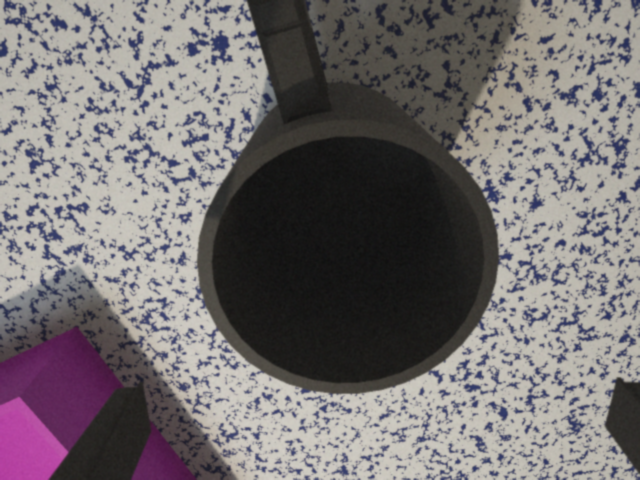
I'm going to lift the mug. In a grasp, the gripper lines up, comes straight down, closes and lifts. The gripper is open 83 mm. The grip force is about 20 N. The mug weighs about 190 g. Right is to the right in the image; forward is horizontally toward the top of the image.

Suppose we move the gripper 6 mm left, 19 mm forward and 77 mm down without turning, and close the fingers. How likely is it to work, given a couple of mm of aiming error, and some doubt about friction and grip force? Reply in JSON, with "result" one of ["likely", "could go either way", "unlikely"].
{"result": "likely"}

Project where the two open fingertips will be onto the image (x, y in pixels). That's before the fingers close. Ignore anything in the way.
(197, 185) and (470, 182)

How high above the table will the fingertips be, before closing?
44 mm

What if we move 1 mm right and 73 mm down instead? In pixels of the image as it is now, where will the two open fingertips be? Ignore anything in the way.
(224, 248) and (492, 245)

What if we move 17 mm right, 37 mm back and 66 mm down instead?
(276, 360) and (531, 358)

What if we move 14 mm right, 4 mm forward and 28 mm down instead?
(246, 307) and (612, 303)

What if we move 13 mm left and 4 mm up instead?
(64, 422) and (545, 417)

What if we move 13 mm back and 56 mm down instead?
(212, 313) and (498, 309)
